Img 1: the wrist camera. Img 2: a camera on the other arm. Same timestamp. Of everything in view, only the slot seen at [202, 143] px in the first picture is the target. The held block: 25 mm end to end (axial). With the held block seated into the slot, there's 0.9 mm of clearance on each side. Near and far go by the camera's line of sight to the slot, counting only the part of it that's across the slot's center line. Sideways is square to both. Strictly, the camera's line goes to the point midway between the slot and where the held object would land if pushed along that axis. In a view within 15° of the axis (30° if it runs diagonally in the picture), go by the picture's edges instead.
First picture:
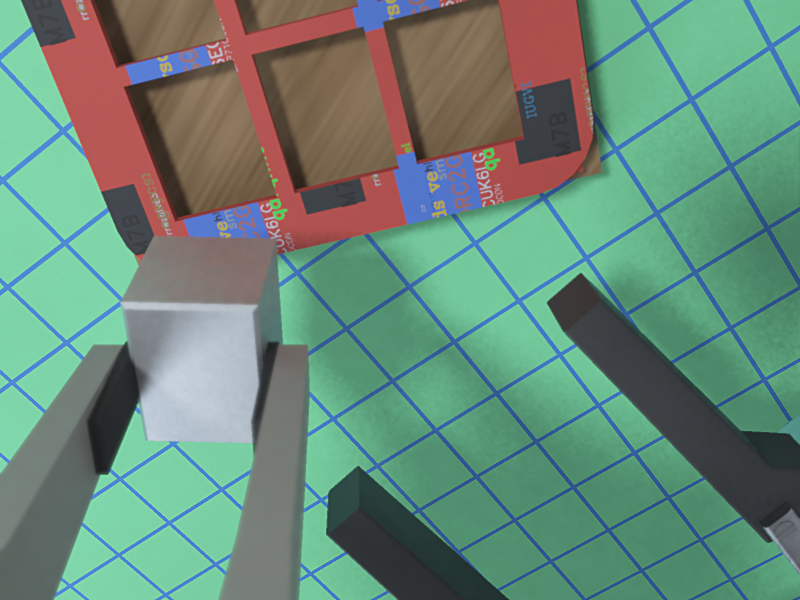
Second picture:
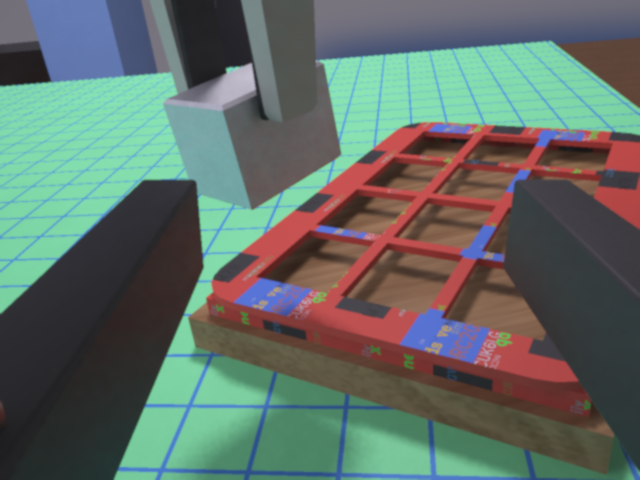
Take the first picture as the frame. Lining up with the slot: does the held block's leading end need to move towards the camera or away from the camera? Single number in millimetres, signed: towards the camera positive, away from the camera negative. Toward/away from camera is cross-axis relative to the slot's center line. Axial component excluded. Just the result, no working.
+15

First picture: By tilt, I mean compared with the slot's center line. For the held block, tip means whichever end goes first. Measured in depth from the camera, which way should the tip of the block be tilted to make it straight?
Away from the camera

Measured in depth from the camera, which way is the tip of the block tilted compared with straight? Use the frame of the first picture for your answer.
Toward the camera

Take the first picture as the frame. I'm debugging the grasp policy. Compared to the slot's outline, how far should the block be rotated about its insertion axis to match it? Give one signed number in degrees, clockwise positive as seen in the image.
-14°

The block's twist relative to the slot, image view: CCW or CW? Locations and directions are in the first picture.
CW

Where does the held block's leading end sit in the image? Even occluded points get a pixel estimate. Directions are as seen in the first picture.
x=223, y=303

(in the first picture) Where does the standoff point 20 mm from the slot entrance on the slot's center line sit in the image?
x=186, y=174

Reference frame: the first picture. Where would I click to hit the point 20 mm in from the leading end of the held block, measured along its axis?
x=202, y=363

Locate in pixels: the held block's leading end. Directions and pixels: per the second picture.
x=268, y=176

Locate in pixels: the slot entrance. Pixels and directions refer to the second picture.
x=317, y=258

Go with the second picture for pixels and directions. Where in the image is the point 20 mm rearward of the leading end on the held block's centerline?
x=247, y=98

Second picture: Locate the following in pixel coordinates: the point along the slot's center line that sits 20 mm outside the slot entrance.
x=310, y=199

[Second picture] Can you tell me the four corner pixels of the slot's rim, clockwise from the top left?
x=255, y=277, x=309, y=229, x=375, y=240, x=327, y=292

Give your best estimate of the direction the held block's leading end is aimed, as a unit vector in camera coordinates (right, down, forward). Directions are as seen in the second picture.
[0.20, 0.85, 0.49]

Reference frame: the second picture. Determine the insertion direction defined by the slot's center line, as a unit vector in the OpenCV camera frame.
[0.10, 0.88, 0.46]

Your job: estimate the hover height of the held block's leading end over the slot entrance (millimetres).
37 mm

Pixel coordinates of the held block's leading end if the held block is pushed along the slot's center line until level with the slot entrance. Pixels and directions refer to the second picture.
x=287, y=297

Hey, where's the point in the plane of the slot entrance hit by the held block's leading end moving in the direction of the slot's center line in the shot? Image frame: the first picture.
x=246, y=230

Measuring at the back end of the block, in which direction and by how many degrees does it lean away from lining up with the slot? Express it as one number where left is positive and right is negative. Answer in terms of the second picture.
+6°

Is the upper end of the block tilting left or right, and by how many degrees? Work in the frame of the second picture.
Left, 6 degrees

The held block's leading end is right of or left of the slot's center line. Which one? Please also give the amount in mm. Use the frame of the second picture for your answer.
left, 10 mm

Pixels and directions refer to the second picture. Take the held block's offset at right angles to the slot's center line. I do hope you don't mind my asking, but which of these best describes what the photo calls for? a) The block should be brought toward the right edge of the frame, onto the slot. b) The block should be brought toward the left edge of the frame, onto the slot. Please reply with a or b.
a

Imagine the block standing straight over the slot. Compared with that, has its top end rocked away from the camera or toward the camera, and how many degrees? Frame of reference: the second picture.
Toward the camera, 2 degrees.
